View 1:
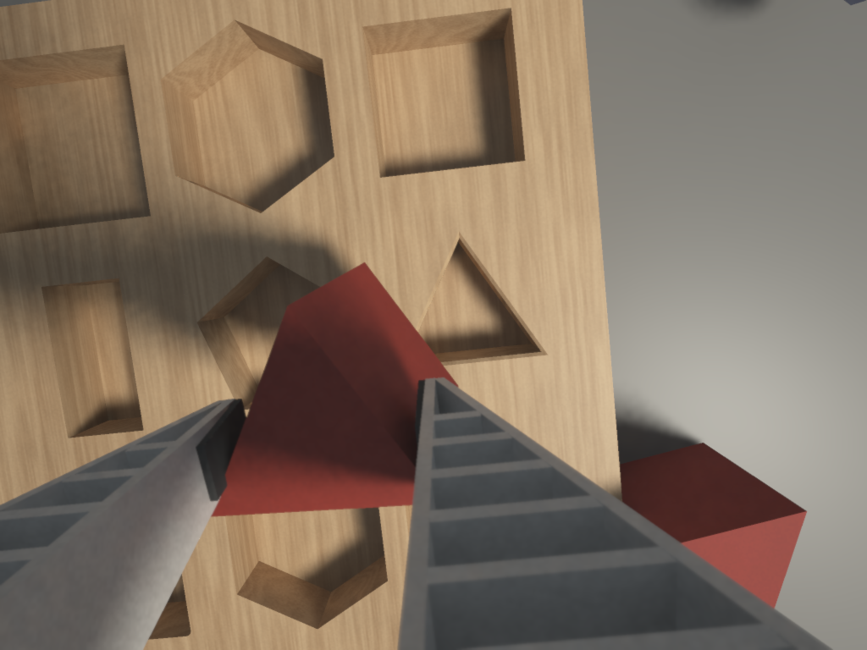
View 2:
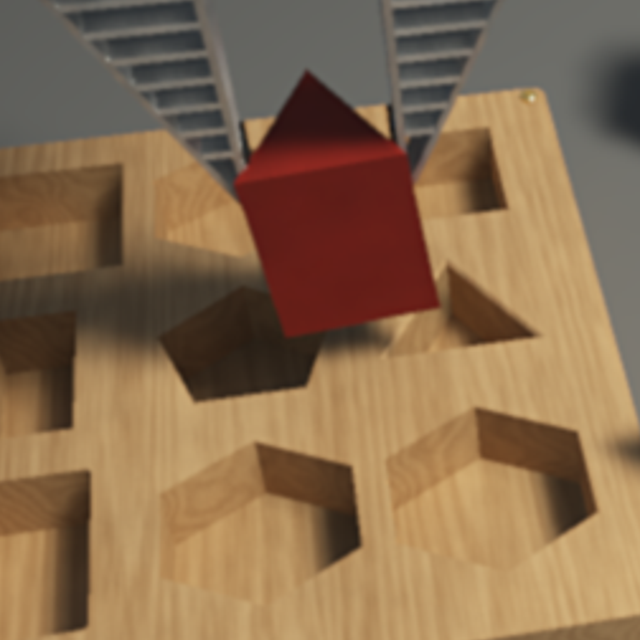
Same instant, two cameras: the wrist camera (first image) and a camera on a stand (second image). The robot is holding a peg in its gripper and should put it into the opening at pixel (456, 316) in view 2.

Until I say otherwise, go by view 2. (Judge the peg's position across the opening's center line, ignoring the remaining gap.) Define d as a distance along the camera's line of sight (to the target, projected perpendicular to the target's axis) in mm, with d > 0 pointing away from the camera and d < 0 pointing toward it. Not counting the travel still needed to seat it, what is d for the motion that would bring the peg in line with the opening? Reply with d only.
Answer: 5

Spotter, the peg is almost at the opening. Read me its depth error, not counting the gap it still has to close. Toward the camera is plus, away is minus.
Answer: +5 mm

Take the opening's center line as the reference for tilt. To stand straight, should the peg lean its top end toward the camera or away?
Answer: away

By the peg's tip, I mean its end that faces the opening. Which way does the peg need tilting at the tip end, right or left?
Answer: Left

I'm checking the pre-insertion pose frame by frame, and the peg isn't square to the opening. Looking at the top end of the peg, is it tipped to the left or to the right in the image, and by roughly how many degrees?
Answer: To the left, about 4.1°

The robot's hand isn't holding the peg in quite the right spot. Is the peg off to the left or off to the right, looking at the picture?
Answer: It's off to the left.

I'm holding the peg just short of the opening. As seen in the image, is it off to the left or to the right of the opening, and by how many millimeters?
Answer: To the left, 26 mm
